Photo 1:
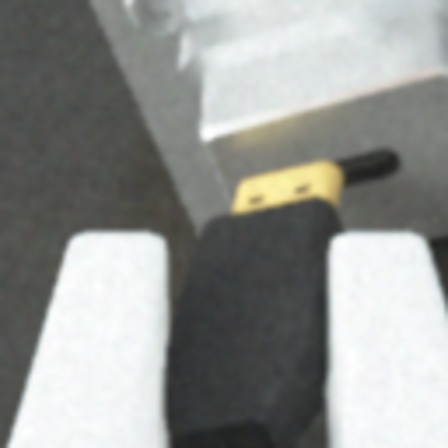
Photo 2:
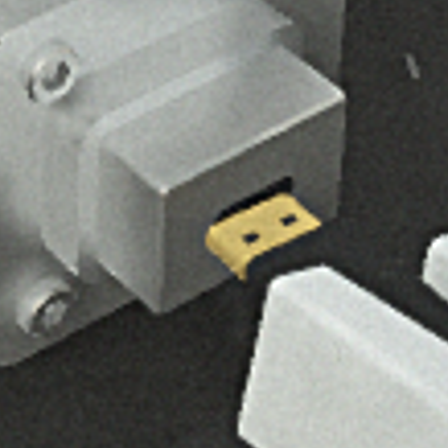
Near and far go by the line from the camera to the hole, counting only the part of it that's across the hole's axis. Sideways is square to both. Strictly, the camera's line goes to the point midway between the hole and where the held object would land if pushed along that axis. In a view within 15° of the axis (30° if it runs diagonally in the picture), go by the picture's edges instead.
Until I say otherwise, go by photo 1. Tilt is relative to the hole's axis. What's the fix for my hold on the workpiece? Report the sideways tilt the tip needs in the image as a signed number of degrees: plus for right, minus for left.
-8°
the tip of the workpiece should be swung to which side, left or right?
left
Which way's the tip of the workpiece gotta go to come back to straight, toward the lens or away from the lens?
Toward
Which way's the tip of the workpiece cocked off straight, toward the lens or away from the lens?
Away
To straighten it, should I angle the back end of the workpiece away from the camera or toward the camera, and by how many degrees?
Away from the camera, 4 degrees
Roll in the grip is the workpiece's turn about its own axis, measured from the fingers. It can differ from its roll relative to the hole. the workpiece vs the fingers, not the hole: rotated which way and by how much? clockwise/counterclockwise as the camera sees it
counterclockwise, 21°
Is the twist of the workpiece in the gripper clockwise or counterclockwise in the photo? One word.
counterclockwise
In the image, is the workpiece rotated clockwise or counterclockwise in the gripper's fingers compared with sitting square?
counterclockwise
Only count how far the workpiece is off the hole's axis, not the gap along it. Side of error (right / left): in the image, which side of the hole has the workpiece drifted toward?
Left
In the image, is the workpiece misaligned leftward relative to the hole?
Yes
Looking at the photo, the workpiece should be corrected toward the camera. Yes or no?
No
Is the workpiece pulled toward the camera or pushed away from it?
pulled
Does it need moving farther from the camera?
Yes.
